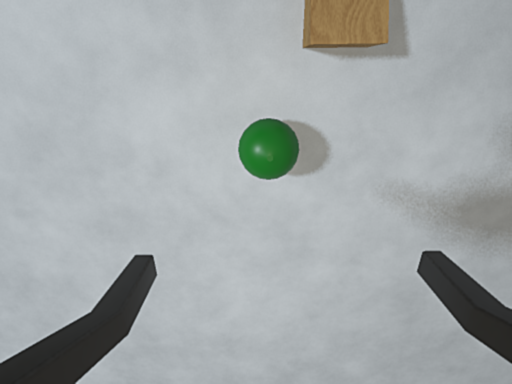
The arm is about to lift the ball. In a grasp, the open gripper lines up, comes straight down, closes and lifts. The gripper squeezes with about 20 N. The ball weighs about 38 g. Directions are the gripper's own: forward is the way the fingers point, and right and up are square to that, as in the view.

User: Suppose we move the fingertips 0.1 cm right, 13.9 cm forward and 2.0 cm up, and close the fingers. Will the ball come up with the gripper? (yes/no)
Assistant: no

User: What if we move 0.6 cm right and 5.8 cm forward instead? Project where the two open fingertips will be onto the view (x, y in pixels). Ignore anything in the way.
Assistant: (203, 194) and (370, 191)

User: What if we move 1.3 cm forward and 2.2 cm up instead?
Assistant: (157, 190) and (413, 186)
